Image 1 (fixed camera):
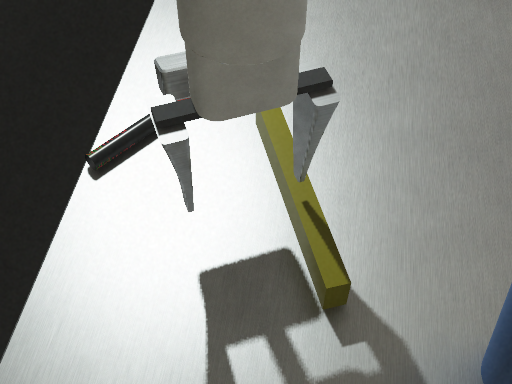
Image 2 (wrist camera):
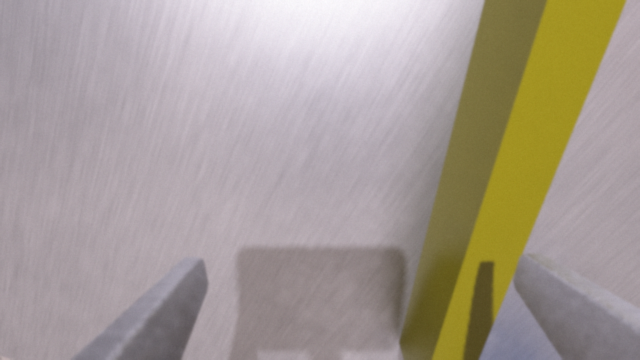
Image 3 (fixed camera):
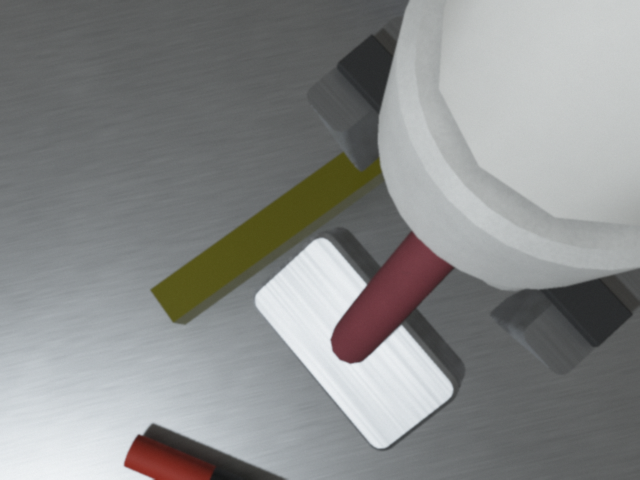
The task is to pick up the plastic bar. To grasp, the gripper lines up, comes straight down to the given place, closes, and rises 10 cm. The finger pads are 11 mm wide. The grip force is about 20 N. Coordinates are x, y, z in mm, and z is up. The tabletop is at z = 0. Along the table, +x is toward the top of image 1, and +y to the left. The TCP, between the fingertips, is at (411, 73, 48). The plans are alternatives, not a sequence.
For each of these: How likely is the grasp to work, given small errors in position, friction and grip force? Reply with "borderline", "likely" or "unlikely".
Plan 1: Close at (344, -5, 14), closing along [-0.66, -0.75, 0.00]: unlikely
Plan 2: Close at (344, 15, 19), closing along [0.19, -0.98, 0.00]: likely
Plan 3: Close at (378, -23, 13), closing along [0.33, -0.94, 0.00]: unlikely
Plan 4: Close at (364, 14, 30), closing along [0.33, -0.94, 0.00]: borderline
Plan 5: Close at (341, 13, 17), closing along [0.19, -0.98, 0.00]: likely
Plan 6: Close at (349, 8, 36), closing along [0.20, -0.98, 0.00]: unlikely
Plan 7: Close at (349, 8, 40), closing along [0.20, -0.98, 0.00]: unlikely
